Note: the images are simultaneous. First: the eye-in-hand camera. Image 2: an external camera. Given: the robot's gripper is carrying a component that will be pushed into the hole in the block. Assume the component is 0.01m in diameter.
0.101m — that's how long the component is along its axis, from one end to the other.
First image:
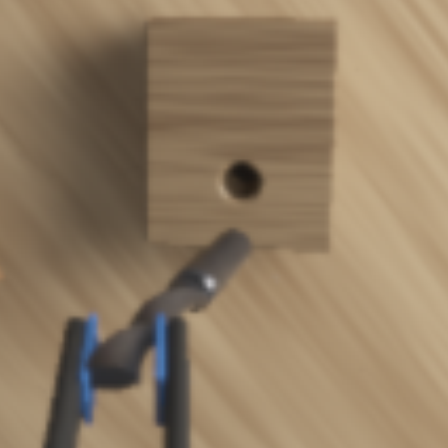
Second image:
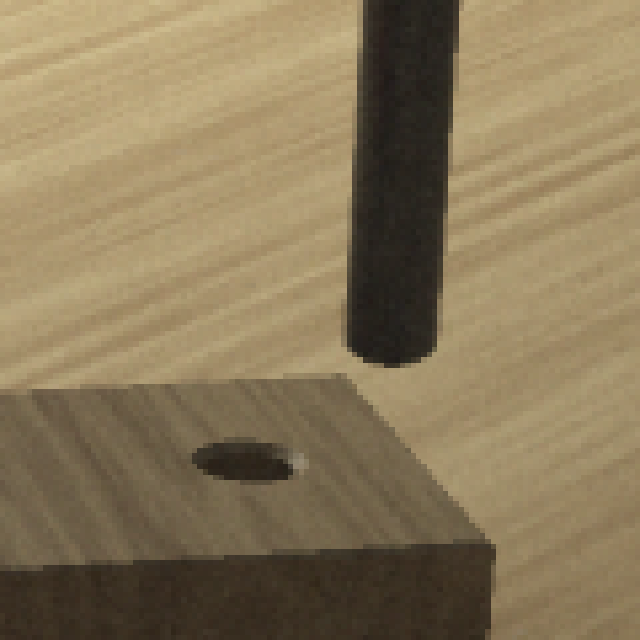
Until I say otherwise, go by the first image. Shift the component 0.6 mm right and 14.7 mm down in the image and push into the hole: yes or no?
No. That move goes the wrong way. Swing the component's rear end 7 degrees right and 3 degrees down in the image, pivoting on its leading end. Move the component 0.6 mm right and 14.7 mm up in the image. Then slide it straight in.
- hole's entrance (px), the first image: [240, 182]
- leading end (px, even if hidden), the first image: [233, 246]
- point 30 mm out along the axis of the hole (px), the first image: [231, 207]
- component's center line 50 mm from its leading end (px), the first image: [185, 297]
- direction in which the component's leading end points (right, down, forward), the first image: [0.26, -0.19, 0.95]
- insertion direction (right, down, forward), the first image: [0.14, -0.25, 0.96]
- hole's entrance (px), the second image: [248, 461]
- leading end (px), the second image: [390, 349]
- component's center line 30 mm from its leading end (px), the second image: [405, 92]
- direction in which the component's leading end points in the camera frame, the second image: [0.03, 0.87, 0.49]
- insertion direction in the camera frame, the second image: [0.00, 0.93, 0.37]
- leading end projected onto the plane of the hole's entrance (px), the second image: [382, 455]
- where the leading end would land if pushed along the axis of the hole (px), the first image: [237, 234]
